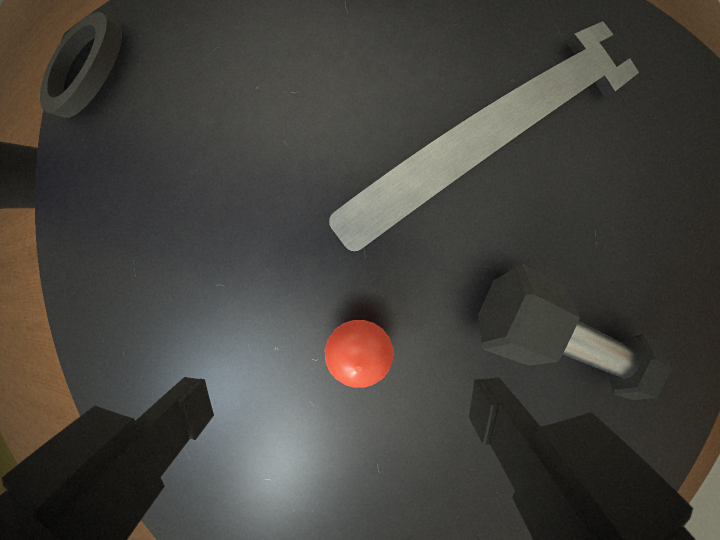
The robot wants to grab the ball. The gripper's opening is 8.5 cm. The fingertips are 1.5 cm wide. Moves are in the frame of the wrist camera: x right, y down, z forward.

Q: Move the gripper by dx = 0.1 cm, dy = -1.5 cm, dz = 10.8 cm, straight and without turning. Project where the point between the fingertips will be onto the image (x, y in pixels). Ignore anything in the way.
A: [350, 310]

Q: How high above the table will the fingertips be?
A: -1.4 cm

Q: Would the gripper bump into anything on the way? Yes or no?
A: Yes

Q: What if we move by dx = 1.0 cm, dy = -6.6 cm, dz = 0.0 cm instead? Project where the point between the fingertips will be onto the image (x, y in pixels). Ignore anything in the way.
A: [369, 184]

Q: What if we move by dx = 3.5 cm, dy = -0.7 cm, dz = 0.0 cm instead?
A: [449, 383]
